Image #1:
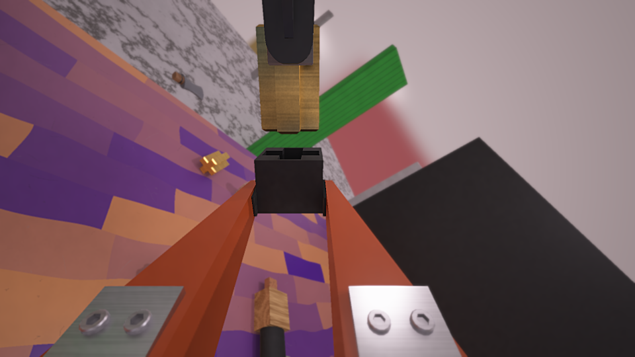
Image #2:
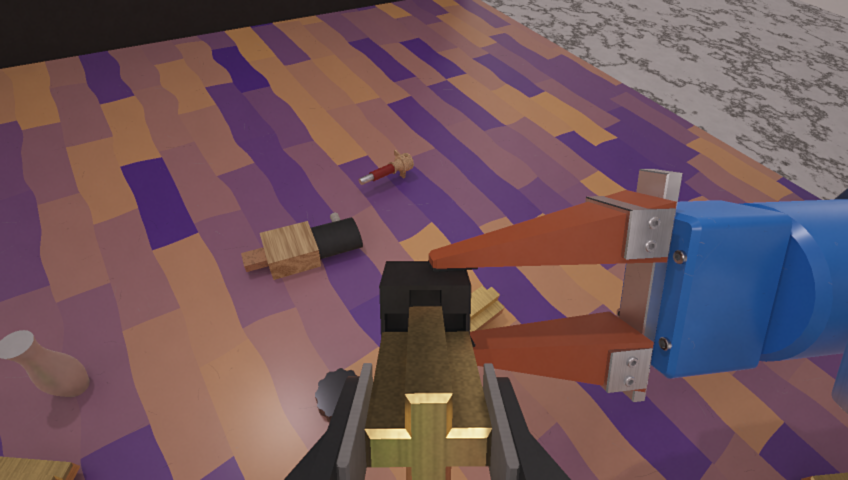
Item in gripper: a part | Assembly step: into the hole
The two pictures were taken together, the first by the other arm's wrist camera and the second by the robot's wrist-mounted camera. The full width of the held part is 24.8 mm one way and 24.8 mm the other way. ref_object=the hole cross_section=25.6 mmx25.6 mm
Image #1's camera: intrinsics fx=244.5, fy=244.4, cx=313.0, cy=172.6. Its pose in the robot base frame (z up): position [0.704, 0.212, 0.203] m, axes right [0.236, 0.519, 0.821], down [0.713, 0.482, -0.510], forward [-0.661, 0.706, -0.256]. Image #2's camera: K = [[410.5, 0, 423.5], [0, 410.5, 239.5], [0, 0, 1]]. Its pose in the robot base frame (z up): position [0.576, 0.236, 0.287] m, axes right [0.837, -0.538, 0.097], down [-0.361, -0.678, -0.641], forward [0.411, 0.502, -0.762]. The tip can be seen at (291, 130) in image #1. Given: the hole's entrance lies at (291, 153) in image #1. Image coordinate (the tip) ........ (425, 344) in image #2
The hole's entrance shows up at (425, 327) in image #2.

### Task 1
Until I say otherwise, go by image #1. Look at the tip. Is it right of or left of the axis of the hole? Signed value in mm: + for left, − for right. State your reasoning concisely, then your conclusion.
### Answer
Tip at (291, 130), hole at (291, 153)
Gap along the axis ≈ 10.4 mm
Pushed straight in, it lands at (291, 152)
Its miss has a component of 0.2 px right
Scale that way ≈ 2.16 px/mm
Offset = 0.2 / 2.16 = 0.1 mm
So: -0.1
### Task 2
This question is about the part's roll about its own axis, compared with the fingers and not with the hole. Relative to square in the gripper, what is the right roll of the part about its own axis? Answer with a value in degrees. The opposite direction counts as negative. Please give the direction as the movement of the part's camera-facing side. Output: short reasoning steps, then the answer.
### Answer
Across its tip, its midline runs from (266, 130) to (316, 130)
Square in the fingers, that would run from (266, 130) to (316, 130)
So it's rolled about 0°
So: 0
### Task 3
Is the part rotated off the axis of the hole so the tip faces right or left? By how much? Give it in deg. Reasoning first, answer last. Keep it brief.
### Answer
Tip at (291, 130)
20 mm back along its center line: (290, 83)
If it were straight, that would be at (290, 83)
The difference has a component of 0.1 px right
At about 2.34 px/mm, that's 0.1 / 2.34 = 0.0 mm
Its tail end leans asin(0.0 / 20) = 0° that way
So: 0 deg
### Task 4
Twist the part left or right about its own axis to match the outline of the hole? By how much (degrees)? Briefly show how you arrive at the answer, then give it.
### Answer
Across its tip, its midline runs from (266, 130) to (316, 130)
Matched to the hole, that would run from (266, 130) to (316, 130)
So it's rolled about 0°
So: 0 deg
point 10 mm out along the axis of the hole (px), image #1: (291, 131)
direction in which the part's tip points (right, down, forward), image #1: [0.00, 0.95, 0.30]
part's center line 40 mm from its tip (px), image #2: (428, 446)
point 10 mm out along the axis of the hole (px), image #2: (425, 343)
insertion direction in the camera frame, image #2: [0.00, -0.27, 0.96]
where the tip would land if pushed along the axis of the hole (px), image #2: (425, 327)
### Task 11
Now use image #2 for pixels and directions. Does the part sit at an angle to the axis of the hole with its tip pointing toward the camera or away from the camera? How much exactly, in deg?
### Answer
0 deg
